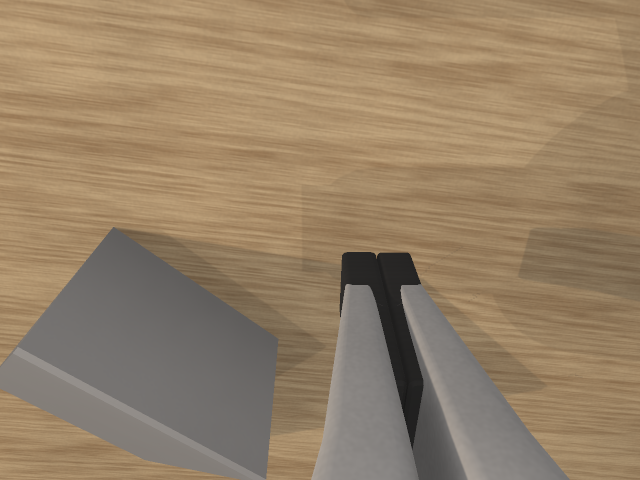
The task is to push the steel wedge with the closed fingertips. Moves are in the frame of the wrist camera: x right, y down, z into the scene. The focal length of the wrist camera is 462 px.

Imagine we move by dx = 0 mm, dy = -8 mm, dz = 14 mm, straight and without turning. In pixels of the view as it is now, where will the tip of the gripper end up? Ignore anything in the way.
[365, 245]

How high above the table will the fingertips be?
12 mm

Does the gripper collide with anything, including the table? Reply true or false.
false

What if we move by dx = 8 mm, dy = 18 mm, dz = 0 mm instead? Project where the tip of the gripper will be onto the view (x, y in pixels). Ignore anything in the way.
[411, 368]

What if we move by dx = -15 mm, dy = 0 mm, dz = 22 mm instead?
[304, 274]

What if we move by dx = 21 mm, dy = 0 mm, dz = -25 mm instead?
[524, 297]

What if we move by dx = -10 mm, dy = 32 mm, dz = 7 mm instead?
[325, 419]

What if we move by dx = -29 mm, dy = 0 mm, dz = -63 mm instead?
[78, 363]

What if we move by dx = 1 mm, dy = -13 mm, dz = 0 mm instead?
[379, 219]

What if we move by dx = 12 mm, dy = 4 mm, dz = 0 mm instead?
[430, 302]
